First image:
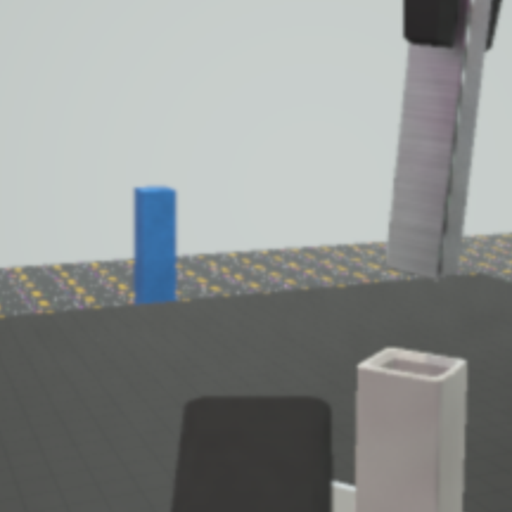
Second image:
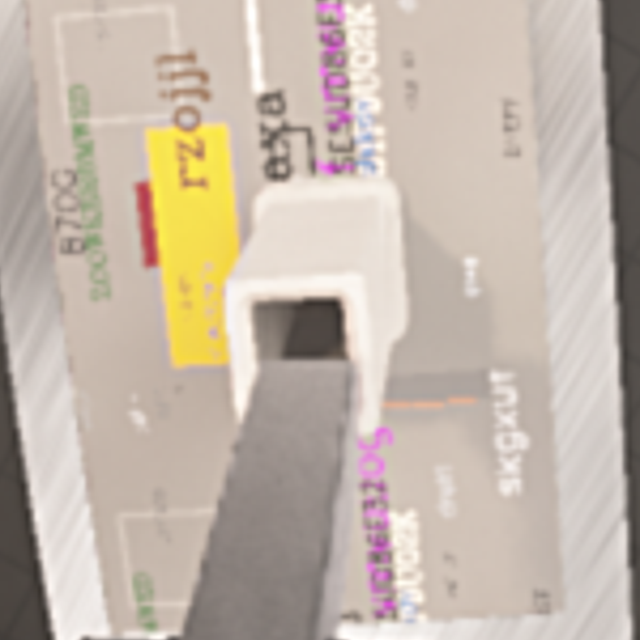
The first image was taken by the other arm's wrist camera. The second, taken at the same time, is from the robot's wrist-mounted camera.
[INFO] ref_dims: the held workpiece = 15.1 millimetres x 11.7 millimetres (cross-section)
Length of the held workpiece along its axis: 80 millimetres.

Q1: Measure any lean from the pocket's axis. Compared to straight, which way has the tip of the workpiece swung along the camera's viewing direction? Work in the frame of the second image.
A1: Toward the camera

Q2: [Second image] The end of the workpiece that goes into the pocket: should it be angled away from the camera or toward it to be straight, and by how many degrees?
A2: Away from the camera, 5°

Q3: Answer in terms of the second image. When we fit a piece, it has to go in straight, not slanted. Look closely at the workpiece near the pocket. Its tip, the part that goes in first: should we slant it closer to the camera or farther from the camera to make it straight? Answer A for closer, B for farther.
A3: B

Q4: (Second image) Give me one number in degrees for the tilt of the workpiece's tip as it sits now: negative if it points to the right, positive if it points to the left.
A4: +2°

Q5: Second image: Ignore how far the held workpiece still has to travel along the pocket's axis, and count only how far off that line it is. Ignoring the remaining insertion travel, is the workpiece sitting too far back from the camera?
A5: No.

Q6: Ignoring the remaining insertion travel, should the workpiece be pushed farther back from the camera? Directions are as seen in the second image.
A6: Yes.

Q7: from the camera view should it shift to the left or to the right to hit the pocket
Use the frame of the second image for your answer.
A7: to the left

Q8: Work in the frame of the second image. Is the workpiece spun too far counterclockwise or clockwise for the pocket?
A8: Clockwise

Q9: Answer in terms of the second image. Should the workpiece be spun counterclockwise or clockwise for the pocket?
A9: Counterclockwise
